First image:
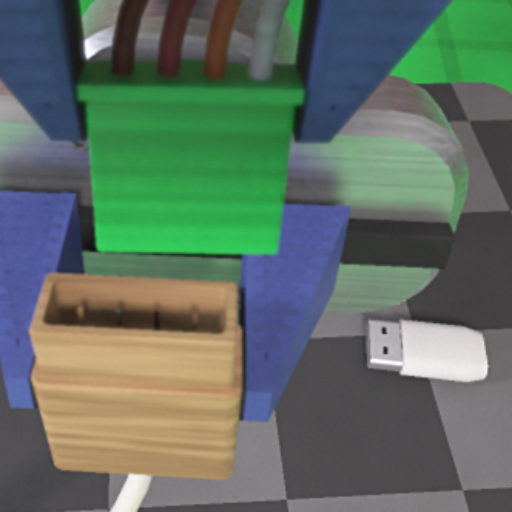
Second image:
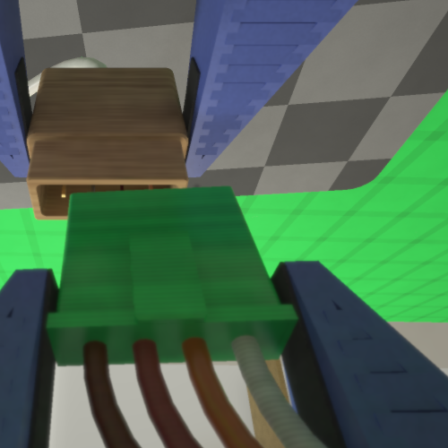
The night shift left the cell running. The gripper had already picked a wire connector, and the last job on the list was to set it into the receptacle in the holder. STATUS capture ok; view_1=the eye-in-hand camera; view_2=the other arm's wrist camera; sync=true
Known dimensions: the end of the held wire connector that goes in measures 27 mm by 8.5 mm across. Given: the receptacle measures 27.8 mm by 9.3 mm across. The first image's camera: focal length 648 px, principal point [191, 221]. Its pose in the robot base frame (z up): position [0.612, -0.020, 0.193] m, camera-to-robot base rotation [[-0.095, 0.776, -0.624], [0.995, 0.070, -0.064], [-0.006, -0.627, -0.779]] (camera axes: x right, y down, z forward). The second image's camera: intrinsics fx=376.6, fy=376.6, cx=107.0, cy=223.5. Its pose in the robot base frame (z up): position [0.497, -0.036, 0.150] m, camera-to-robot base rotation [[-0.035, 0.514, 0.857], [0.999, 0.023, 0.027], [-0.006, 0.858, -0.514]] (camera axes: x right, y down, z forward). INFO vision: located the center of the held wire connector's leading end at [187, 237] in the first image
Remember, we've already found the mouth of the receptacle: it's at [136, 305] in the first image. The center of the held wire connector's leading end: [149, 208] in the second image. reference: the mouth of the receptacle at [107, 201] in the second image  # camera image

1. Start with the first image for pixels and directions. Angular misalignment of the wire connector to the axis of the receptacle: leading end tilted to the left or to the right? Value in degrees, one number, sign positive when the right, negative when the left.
-1
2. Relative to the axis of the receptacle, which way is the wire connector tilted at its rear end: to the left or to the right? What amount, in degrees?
1 degree right
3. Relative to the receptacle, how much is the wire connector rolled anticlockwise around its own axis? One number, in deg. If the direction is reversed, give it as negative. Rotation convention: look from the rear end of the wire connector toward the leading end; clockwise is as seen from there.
3
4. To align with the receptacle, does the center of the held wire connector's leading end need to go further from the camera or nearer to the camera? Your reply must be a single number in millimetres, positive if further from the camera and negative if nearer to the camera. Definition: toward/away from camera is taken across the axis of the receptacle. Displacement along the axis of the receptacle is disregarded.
-6
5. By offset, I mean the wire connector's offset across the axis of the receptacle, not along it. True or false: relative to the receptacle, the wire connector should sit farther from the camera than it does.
False
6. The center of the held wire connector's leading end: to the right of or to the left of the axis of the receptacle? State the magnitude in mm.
8 mm right
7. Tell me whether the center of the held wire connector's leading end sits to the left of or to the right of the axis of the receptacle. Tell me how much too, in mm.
8 mm right
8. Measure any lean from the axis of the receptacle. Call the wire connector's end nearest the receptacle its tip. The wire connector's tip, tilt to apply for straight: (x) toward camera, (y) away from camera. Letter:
y
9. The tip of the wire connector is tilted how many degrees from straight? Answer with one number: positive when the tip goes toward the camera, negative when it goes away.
+8°
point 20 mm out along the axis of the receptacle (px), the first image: [129, 207]
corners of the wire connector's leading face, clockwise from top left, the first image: [102, 220], [272, 223], [278, 255], [96, 252]
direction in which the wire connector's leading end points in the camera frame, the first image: [-0.02, 0.83, 0.56]
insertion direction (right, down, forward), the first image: [-0.01, 0.74, 0.67]
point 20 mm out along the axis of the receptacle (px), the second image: [107, 287]
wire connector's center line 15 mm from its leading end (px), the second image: [159, 274]
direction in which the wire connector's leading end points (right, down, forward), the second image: [0.00, -0.67, 0.75]
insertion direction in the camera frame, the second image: [0.00, -0.77, 0.64]
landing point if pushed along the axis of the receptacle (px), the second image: [146, 175]
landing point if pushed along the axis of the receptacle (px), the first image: [187, 274]
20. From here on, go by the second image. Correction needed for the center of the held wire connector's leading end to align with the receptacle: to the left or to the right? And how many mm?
8 mm left
